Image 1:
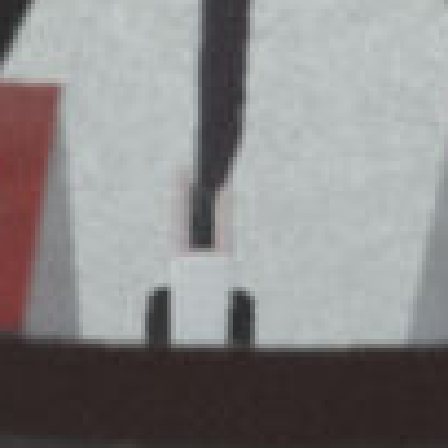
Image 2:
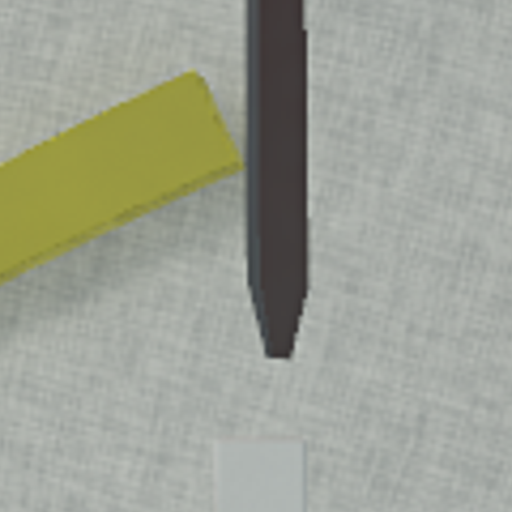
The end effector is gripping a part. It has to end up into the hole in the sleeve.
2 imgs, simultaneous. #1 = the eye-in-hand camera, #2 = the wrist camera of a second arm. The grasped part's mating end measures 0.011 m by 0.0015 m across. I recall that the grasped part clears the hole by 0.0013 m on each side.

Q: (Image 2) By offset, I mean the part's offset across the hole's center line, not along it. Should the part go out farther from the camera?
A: Yes

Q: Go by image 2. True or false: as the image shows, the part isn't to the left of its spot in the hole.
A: True

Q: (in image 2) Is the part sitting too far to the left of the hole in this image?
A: No

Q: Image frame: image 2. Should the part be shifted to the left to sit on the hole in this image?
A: Yes
